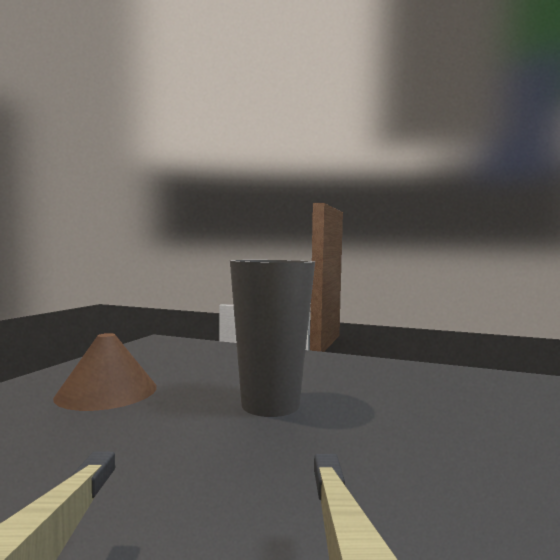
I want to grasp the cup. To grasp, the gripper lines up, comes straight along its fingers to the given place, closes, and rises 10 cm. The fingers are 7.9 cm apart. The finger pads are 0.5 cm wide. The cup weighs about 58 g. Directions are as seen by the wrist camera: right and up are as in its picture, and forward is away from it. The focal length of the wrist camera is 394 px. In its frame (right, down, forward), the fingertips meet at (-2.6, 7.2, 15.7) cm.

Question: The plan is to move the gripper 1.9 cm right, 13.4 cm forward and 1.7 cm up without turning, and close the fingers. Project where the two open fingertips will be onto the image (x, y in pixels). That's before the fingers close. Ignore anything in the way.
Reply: (216, 353) and (323, 355)

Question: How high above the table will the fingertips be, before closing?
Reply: 3.9 cm

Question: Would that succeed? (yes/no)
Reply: yes

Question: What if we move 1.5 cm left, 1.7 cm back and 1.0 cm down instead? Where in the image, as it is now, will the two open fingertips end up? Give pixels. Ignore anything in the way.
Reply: (54, 511) and (277, 513)

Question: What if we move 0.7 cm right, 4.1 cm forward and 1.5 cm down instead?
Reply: (163, 452) and (320, 454)
